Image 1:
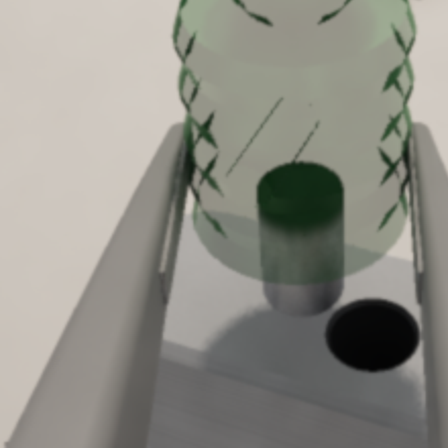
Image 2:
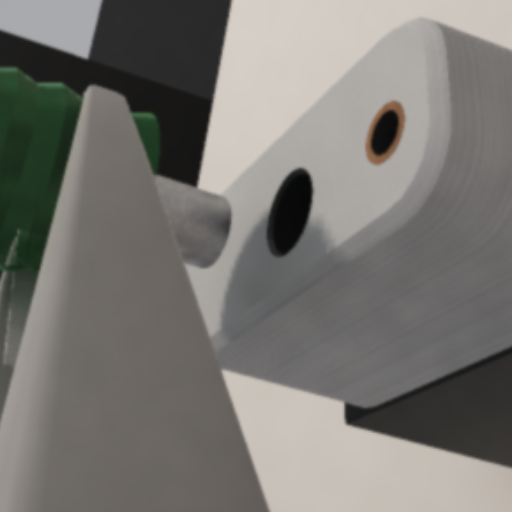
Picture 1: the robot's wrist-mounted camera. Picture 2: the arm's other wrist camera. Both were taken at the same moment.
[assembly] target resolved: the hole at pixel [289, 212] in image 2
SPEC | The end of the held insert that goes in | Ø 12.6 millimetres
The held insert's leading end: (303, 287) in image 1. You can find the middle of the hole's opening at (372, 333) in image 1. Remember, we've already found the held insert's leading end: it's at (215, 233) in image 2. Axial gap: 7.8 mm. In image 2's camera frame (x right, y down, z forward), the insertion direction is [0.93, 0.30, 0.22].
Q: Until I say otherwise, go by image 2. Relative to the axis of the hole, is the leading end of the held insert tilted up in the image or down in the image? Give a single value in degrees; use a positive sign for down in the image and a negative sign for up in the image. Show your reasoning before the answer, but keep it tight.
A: Leading end at (215, 233)
30 mm back along its center line: (47, 181)
If it were straight, that would be at (46, 182)
The difference has a component of 1.5 px up in the image
At about 6.23 px/mm, that's 1.5 / 6.23 = 0.2 mm
Its tail end leans asin(0.2 / 30) = 0° that way
=> 0
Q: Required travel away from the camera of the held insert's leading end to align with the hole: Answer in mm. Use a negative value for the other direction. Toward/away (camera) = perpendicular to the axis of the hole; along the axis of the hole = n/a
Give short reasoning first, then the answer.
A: Image 2: leading end at (215, 233), hole at (289, 212)
Image 1: leading end at (303, 287), hole at (372, 333)
Let g be the gap along the axis, d the offset away from image 2's camera, and s the offset downward in image 2
s ≈ 6.9 mm
In image 2 it looks 10.6 mm out along the axis: 0.91 g + 0.42 d - 0.01 s = 10.6
In image 1 it looks -10.8 mm across the axis (right is positive): -0.63 d - 0.78 s = -10.8
Solving: g = 7.8 mm, d = 8.6 mm
=> -8.6
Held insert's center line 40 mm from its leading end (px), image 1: (296, 79)
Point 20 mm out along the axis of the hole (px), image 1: (373, 242)
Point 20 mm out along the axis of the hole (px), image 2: (175, 176)
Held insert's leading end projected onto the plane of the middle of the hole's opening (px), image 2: (256, 245)
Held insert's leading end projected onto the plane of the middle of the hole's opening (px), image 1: (305, 321)
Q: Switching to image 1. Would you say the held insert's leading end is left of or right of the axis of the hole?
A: Left
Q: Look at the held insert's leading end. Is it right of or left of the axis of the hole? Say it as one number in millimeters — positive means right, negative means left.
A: -10.6
